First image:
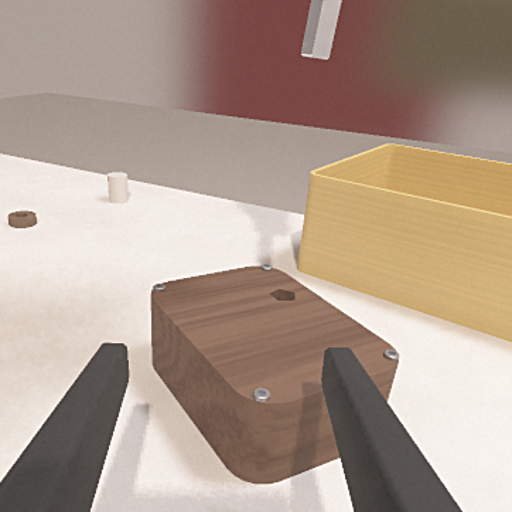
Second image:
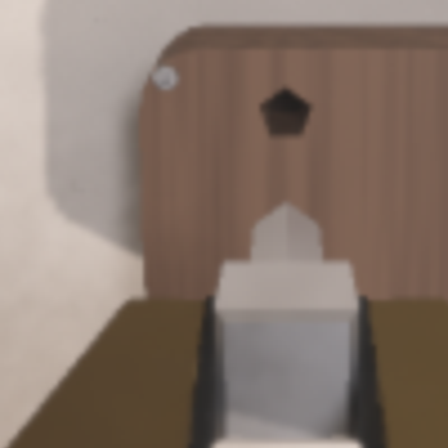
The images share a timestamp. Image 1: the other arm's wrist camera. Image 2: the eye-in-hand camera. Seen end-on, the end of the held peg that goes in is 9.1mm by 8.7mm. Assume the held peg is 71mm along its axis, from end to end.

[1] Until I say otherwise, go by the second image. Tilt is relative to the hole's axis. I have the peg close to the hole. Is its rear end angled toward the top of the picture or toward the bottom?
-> Top

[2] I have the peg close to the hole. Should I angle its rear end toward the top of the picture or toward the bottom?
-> Bottom

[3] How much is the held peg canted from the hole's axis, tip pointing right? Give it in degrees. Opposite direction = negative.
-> 0.2

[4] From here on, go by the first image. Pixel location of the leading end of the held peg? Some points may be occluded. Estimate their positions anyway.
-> (315, 57)

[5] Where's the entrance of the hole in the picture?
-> (283, 295)

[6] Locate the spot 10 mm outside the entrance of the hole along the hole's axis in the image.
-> (286, 271)

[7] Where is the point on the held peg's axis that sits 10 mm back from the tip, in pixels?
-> (323, 20)

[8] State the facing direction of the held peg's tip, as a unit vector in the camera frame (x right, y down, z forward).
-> [-0.13, 0.87, 0.48]

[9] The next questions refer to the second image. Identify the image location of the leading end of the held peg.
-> (286, 234)

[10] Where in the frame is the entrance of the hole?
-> (285, 113)

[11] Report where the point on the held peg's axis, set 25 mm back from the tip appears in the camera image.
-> (286, 272)

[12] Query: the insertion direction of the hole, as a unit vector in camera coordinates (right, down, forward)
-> [0.00, -0.14, 0.99]

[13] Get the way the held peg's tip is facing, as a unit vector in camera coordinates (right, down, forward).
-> [0.00, -0.03, 1.00]

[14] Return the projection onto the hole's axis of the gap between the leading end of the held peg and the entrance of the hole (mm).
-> 83

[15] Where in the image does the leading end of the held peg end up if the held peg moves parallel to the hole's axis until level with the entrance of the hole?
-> (285, 110)

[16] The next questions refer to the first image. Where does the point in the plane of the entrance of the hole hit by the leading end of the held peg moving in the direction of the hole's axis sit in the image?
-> (284, 294)

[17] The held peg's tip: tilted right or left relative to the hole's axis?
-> Left

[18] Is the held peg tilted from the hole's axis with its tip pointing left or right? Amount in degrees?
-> 4.8° left
